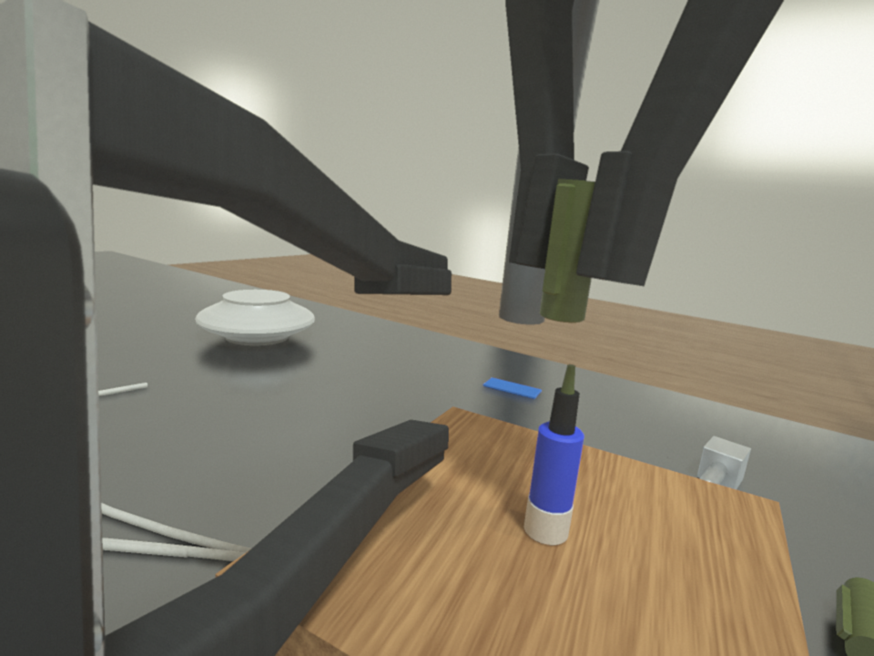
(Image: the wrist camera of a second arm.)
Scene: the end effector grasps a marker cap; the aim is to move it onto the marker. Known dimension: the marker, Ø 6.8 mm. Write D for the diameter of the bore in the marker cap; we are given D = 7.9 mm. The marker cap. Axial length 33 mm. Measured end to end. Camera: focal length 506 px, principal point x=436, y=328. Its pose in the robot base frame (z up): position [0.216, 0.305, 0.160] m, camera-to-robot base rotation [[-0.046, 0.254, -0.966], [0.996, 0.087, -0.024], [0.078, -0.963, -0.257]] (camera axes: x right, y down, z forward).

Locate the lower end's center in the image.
x=561, y=316
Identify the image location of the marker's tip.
x=571, y=365
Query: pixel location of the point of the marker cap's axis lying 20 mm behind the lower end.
x=574, y=237
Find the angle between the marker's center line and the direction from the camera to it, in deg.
73
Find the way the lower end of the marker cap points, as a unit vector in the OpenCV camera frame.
[-0.08, 0.96, 0.28]
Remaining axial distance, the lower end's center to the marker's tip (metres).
0.0114 m
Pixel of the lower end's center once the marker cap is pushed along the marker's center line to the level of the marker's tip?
x=555, y=359
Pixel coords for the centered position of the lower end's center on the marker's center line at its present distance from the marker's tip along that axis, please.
x=578, y=321
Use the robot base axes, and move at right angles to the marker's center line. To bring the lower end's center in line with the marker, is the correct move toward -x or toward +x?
+x
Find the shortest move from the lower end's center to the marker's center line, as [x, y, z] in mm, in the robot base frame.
[3.6, 3.3, 0.0]
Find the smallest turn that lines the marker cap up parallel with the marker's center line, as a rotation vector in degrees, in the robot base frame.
[0, -1, 0]
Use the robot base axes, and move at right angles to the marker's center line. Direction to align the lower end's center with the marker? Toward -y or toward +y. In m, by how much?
0.0033 m +y
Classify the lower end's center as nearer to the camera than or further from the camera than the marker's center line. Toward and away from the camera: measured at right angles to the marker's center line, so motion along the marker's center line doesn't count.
Further
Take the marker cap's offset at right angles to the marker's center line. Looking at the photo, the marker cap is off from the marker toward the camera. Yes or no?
No
